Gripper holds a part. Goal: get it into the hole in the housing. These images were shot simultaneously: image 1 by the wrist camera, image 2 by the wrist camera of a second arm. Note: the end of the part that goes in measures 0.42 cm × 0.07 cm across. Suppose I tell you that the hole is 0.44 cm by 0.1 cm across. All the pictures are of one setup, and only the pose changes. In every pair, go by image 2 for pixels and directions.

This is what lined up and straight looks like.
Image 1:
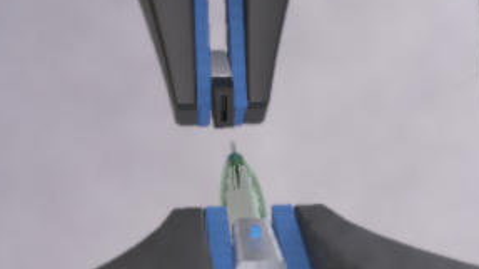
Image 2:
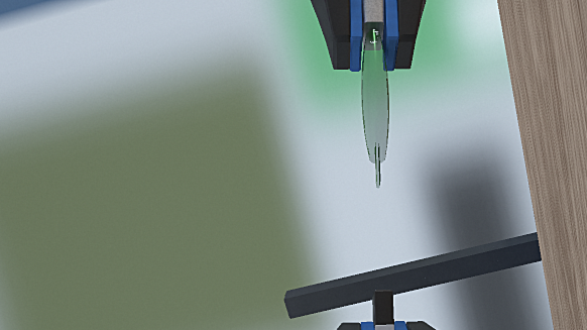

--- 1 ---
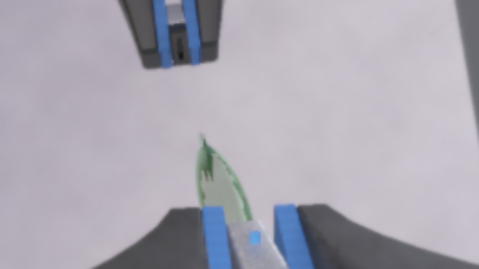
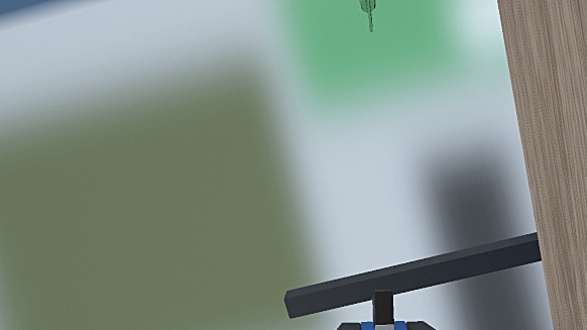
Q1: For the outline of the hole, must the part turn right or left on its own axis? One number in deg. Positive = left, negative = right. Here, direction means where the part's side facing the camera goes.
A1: -5
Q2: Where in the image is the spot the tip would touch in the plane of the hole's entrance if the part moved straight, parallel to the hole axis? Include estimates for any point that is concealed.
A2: (380, 292)
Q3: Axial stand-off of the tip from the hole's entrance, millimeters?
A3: 56.9 mm

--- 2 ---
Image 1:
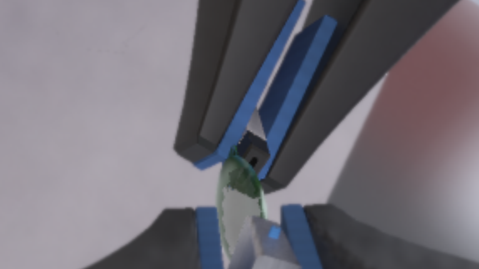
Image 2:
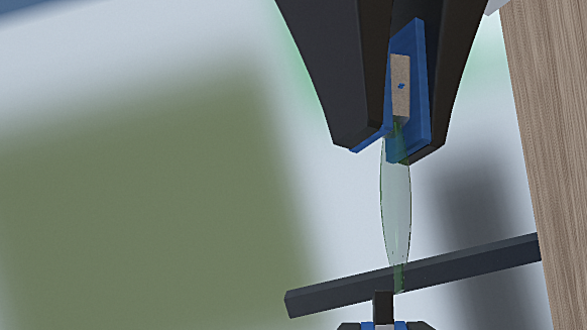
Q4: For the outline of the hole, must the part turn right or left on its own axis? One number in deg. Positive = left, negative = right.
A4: 14
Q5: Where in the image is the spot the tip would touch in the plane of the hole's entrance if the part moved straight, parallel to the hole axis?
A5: (399, 293)
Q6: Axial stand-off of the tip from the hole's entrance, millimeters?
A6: 0.2 mm

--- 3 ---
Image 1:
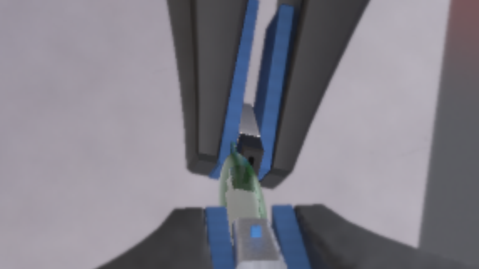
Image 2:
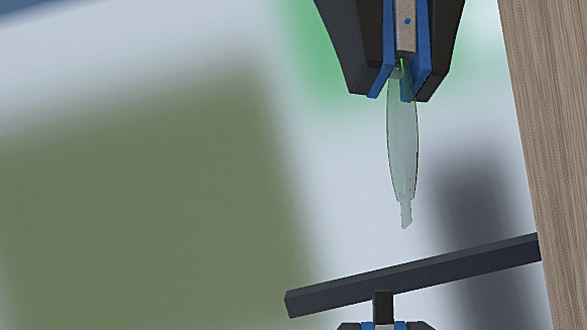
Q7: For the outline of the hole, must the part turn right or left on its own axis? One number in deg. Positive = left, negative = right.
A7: 14
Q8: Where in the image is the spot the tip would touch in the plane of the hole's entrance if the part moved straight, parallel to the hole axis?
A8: (409, 285)
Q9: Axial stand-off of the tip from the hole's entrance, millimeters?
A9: 11.2 mm

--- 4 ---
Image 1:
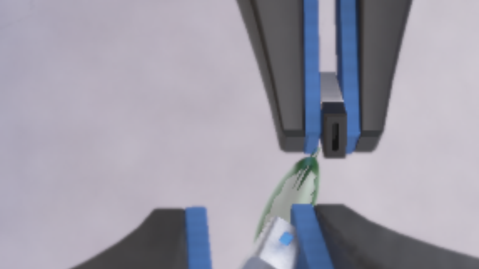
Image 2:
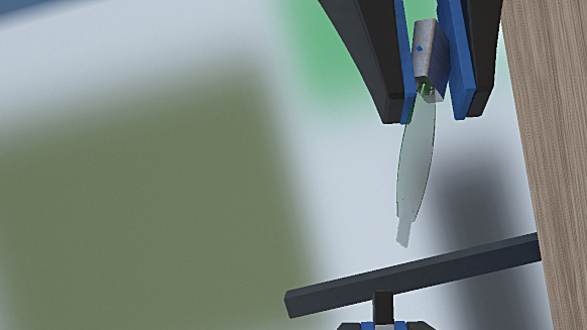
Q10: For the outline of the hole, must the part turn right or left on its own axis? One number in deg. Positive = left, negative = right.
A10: -31
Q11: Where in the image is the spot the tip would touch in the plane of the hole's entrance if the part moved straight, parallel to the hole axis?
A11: (404, 293)
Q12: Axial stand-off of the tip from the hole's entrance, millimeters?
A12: 9.4 mm

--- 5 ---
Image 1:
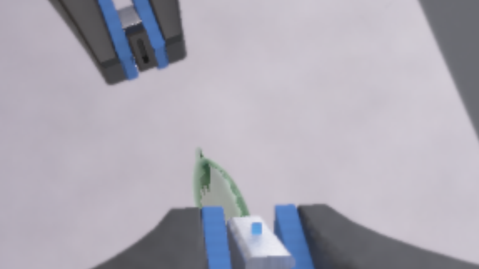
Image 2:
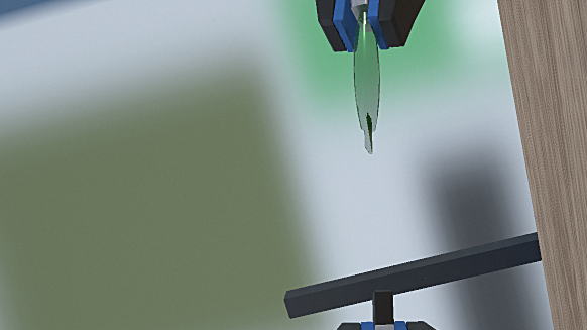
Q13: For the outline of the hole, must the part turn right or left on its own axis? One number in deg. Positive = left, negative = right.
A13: -20
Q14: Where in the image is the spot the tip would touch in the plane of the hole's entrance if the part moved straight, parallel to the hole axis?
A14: (373, 305)
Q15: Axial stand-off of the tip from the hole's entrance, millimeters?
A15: 33.6 mm
